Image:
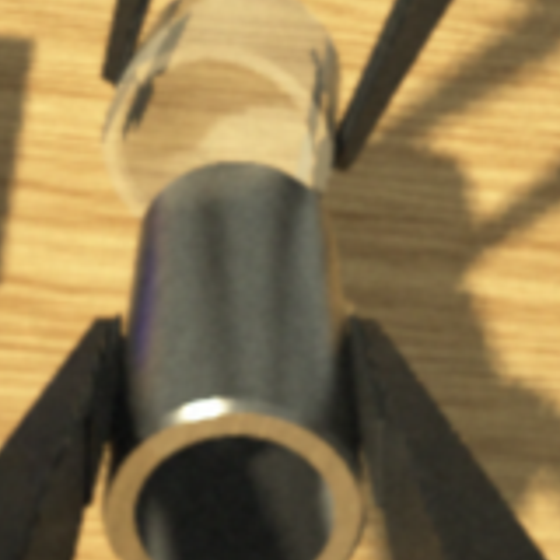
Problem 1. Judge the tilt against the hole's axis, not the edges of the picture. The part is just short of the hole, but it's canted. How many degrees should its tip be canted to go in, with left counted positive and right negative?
-7.6°
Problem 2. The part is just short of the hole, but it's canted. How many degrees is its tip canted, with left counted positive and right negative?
+7.6°
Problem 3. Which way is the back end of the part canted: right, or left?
It's canted right.
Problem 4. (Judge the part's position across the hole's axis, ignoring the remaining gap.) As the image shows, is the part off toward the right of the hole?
Yes
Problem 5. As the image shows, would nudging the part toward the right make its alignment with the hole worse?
Yes
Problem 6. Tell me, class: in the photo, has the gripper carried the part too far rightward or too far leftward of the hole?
It has carried it too far rightward.
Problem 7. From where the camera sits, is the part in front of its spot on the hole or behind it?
behind
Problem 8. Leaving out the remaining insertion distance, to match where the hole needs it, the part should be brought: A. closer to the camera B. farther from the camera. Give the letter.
A
